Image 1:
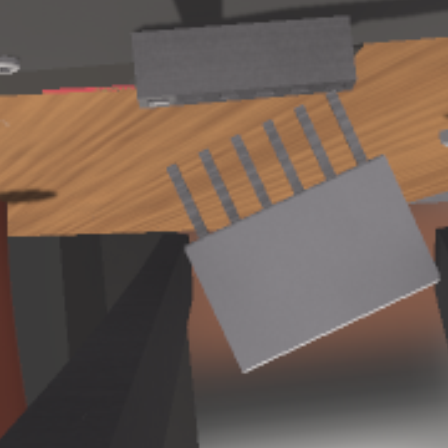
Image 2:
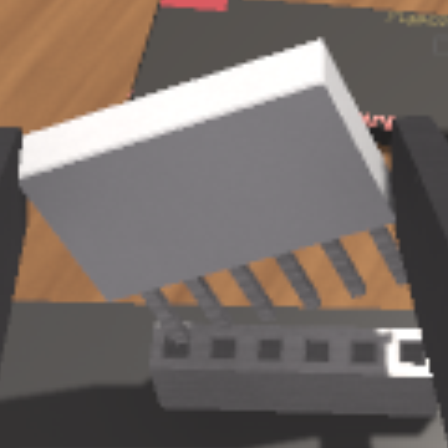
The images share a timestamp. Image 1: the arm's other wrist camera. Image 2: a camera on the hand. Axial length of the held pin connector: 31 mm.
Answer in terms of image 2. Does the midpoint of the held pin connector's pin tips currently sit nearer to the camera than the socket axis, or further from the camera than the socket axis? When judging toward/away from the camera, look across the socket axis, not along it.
Further

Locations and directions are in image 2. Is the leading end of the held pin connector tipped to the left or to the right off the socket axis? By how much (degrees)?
Right, 18°

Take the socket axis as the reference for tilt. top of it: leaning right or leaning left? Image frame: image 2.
left

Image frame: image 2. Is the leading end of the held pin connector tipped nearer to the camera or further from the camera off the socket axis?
Nearer

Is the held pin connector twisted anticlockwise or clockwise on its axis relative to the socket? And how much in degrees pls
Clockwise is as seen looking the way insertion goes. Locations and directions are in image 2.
Anticlockwise, 6°

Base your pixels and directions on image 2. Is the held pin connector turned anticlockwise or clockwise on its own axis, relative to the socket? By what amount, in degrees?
Anticlockwise, 6°
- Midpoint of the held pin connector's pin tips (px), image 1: (250, 128)
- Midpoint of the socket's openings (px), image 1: (247, 94)
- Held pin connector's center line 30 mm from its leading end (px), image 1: (337, 315)
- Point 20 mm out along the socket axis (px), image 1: (262, 232)
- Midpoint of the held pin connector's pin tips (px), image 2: (291, 309)
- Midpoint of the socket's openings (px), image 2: (293, 348)
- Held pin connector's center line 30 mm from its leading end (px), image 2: (170, 118)
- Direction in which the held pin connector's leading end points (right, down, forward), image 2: [0.42, 0.68, 0.60]
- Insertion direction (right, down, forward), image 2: [0.11, 0.62, 0.78]
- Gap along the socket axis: 5 mm
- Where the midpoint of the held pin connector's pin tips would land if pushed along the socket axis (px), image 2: (293, 329)
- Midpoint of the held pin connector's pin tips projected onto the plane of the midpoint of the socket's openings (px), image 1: (247, 98)

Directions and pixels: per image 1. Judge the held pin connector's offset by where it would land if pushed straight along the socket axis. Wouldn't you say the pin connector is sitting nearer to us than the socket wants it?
No

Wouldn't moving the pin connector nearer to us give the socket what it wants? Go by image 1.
Yes

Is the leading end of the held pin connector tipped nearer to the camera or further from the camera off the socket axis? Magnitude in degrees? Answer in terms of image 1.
Nearer, 9°

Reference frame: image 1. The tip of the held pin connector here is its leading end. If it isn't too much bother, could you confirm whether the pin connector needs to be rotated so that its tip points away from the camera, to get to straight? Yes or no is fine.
Yes
